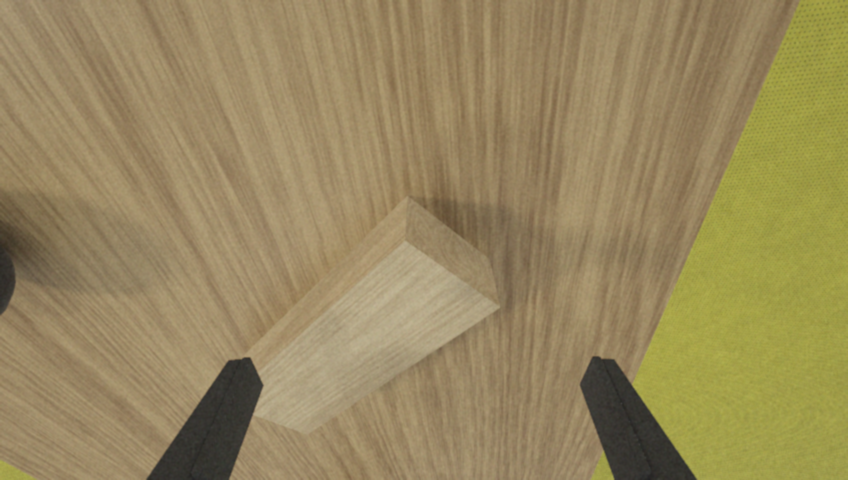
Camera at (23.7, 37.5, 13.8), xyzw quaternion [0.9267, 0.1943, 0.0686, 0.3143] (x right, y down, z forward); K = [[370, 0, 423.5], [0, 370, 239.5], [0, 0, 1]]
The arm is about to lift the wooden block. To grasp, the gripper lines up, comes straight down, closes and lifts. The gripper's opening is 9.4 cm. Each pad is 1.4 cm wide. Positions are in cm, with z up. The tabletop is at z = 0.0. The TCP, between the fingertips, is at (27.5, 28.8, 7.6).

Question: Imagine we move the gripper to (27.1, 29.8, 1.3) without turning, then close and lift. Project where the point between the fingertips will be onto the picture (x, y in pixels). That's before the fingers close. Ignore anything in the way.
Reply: (423, 217)

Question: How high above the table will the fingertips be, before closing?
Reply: 1.3 cm

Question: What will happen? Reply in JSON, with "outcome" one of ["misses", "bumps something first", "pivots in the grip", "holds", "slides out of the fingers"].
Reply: {"outcome": "slides out of the fingers"}

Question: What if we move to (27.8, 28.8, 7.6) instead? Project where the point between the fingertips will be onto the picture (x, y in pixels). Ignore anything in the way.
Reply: (431, 372)

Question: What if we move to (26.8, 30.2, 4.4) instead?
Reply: (419, 256)

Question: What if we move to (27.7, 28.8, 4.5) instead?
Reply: (427, 295)

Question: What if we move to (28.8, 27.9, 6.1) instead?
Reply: (448, 355)
